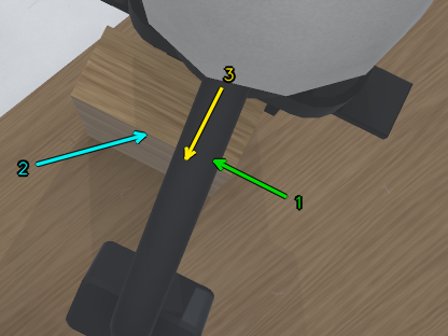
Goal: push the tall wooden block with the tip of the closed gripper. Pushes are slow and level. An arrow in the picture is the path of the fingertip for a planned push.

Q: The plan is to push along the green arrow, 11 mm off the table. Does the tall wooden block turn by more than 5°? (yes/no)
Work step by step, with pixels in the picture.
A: The push goes from (285, 196) to (215, 161).
In the picture, it goes mostly left.
The center of mass is at (165, 121). Projected to the push's height, it's at (163, 135).
The push's line passes through the center of mass.
Pushing left, through the center of mass, slides it with almost no turn.
Answer: no
